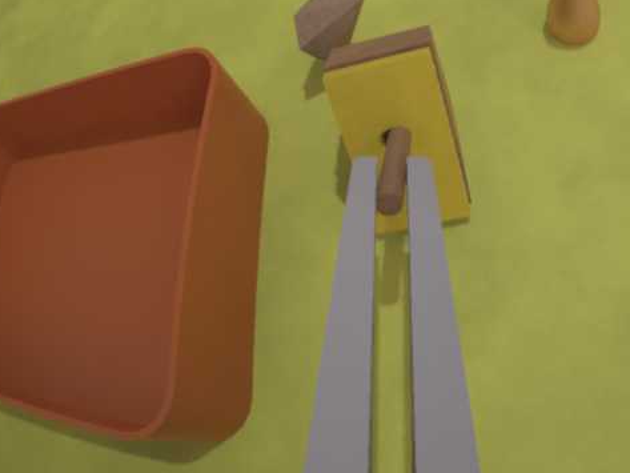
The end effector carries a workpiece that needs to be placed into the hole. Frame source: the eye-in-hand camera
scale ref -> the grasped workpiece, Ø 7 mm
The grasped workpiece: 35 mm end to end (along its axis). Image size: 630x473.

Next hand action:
Swing the workpiece's rear end 3.1 deg right, pivoting on its tip. Shift the workpiece 1.6 mm left and 3.0 mm to the far side. Then push it straight in.
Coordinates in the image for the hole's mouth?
[394, 141]
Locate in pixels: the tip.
[400, 136]
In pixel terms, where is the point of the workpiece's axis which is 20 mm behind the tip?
[394, 171]
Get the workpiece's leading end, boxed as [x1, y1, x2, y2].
[388, 126, 411, 146]
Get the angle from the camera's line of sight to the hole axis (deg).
29.3 deg
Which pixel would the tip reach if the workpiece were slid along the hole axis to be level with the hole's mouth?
[400, 133]
